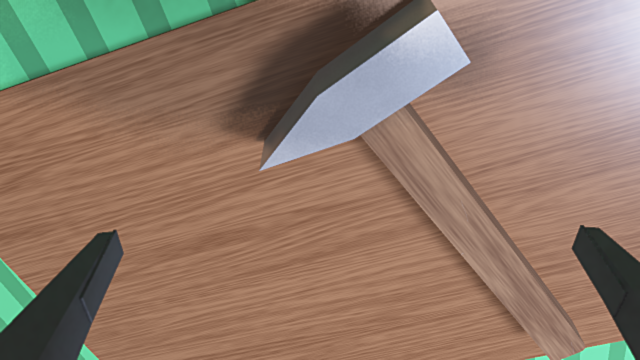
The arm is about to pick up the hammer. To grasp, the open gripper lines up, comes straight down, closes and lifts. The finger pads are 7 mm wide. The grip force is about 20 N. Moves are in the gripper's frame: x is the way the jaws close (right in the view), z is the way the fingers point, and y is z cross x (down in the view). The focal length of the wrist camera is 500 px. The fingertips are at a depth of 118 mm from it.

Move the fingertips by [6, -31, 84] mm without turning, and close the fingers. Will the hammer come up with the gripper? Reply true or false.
false
